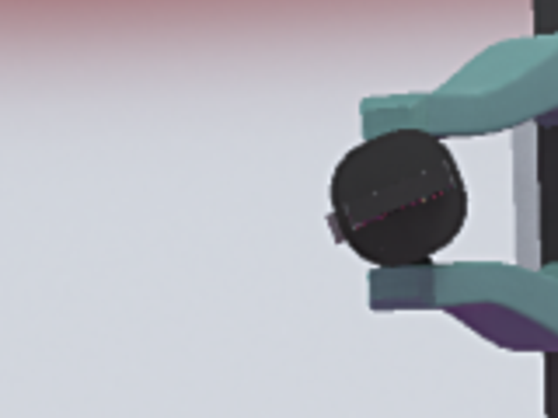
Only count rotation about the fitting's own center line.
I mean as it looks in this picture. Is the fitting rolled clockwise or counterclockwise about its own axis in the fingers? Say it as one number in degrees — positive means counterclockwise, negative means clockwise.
+19

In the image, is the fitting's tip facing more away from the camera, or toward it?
Toward

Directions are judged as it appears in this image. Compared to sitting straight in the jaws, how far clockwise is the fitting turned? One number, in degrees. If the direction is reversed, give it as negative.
-19

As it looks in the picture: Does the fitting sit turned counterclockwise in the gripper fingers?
Yes
